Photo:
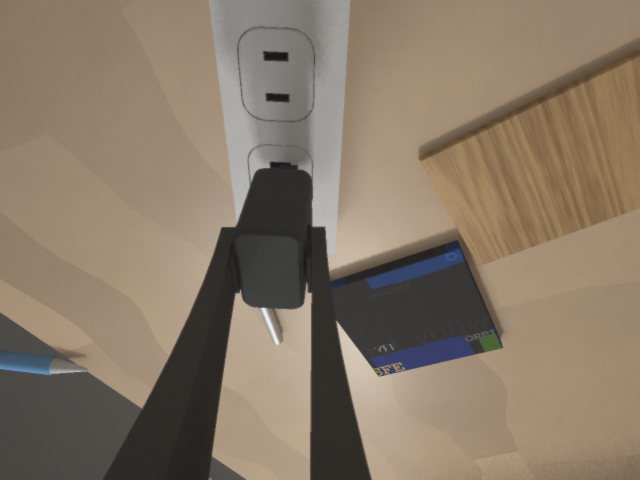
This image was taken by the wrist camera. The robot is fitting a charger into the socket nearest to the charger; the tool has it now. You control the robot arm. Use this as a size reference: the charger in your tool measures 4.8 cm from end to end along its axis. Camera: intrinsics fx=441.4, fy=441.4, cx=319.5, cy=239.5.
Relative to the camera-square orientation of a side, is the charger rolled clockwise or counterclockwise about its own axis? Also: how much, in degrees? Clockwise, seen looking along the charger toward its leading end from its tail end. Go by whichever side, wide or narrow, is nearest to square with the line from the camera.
12.7° counterclockwise
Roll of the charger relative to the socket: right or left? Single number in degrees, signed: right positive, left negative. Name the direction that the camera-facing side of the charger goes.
-1.1
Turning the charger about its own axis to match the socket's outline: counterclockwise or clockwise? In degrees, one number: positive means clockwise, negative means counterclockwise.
1.1
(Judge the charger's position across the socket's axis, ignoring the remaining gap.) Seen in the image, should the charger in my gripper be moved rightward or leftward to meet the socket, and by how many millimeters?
Leftward, 3.3 mm
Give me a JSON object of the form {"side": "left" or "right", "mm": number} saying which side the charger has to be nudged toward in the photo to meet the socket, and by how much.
{"side": "left", "mm": 3.3}
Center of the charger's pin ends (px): (290, 181)
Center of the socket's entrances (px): (280, 180)
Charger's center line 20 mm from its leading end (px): (283, 214)
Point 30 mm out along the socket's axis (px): (268, 232)
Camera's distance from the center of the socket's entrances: 16.2 cm
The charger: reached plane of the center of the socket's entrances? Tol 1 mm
Yes
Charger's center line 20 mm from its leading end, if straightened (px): (283, 214)
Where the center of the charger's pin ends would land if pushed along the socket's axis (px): (290, 181)
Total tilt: 0.6°
